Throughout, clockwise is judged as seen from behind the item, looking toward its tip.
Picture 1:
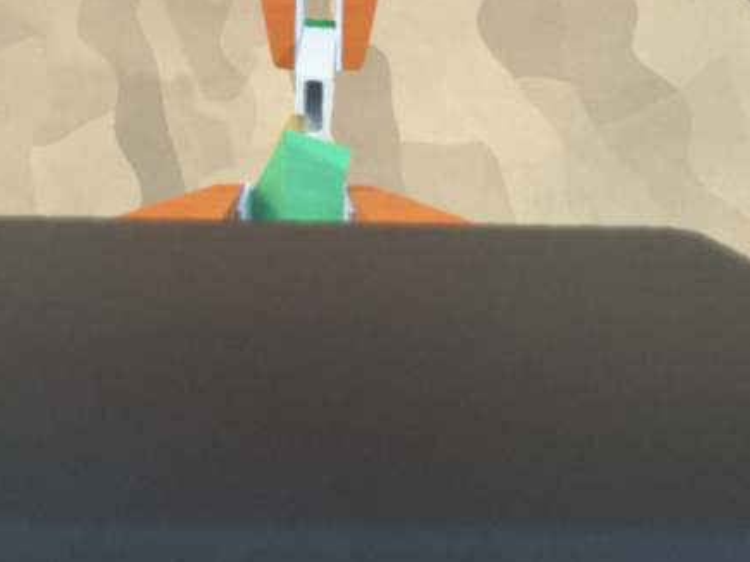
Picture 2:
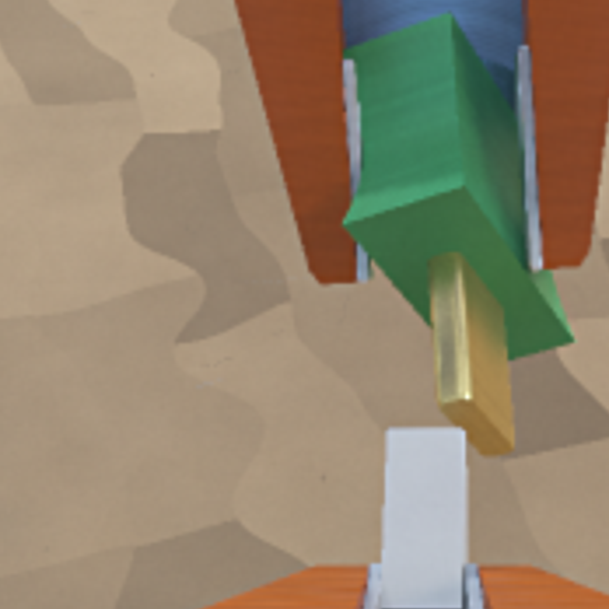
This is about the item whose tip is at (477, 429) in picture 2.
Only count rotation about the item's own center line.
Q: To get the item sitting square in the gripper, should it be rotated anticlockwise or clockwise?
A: anticlockwise

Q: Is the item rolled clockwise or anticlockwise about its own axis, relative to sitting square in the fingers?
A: clockwise
